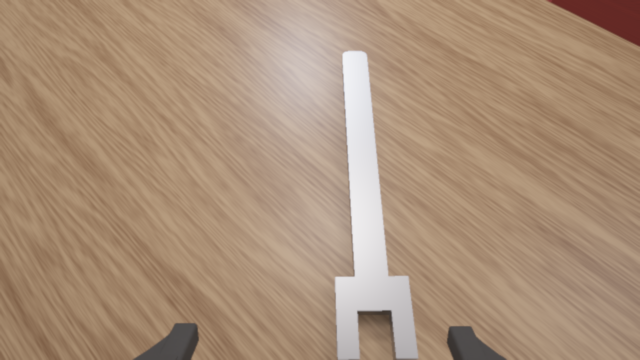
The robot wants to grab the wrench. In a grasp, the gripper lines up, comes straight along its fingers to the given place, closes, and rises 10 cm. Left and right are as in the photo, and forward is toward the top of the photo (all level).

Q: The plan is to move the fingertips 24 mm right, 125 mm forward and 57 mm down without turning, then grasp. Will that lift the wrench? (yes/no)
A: yes

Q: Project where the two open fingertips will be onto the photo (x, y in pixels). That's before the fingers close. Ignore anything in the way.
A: [290, 140] and [430, 141]

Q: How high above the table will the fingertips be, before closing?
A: 9 mm

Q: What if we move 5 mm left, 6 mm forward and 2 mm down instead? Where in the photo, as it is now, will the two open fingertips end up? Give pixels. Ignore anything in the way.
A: [188, 316] and [428, 318]

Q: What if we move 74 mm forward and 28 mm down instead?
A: [235, 188] and [409, 189]

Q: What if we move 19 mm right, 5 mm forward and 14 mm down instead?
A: [258, 325] and [484, 328]

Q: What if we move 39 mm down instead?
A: [221, 350] and [423, 352]

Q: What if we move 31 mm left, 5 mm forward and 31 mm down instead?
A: [146, 334] and [353, 336]
